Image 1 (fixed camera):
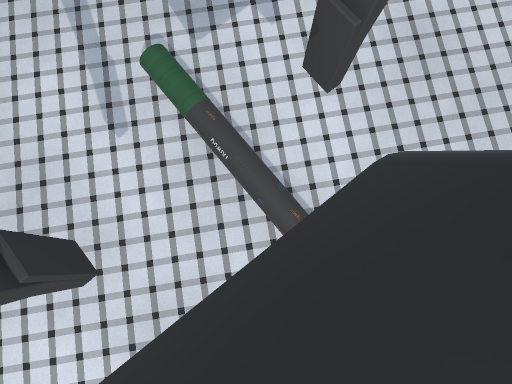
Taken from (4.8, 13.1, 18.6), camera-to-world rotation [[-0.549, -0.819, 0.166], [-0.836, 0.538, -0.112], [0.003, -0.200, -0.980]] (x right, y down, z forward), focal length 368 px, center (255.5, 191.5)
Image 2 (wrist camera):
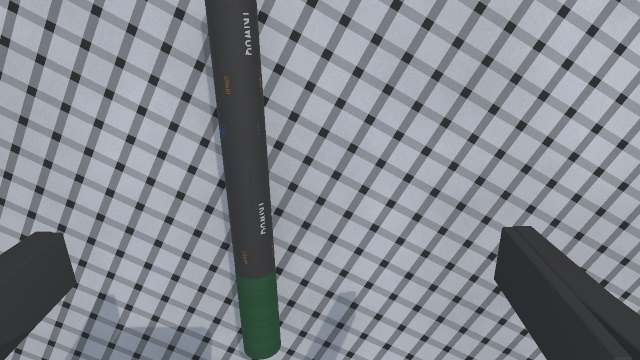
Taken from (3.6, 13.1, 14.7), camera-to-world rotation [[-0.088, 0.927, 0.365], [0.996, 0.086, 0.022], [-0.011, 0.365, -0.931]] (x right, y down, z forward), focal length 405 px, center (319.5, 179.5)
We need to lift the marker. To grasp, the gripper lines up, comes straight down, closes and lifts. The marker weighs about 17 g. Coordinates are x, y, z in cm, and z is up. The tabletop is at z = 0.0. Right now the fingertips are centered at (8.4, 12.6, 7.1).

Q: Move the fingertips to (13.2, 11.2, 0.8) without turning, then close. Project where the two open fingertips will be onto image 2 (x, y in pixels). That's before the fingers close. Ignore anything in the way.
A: (141, 270) and (370, 268)

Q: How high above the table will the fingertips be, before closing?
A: 0.8 cm

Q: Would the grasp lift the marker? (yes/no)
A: yes
